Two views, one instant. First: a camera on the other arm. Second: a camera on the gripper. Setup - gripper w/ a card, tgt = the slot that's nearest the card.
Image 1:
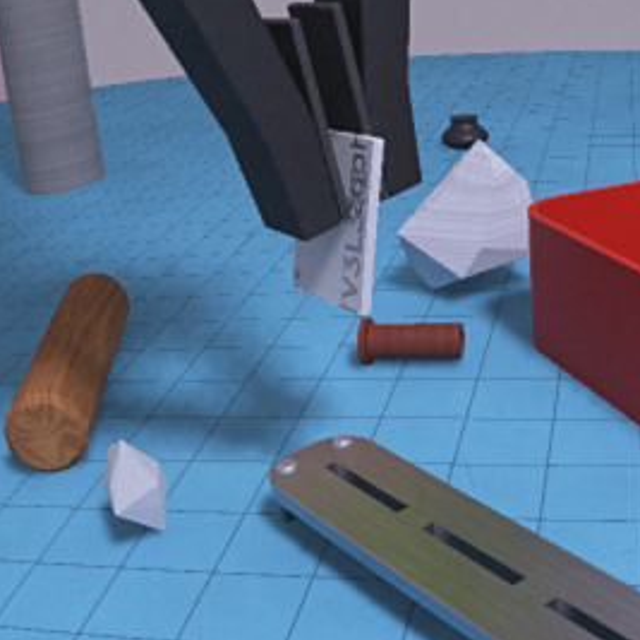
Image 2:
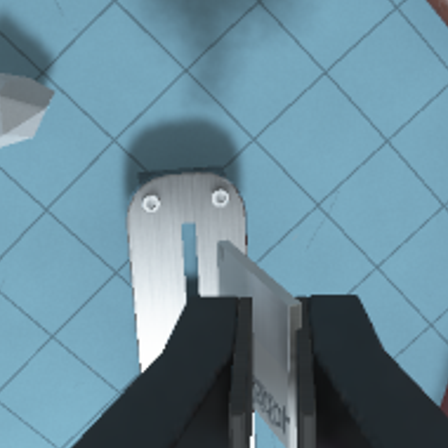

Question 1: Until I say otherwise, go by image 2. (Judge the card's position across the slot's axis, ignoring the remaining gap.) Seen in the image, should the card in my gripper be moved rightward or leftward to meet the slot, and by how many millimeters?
Leftward, 4.5 mm
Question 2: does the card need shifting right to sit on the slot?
no
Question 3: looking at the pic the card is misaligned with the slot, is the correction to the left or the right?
to the left
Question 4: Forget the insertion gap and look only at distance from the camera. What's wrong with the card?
Too close to the camera.
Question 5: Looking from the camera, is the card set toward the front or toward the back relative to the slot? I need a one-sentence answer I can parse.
It is set toward the front.
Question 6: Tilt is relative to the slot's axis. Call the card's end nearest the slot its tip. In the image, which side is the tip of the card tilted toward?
Left
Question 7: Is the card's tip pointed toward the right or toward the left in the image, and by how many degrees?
Toward the left, 12°
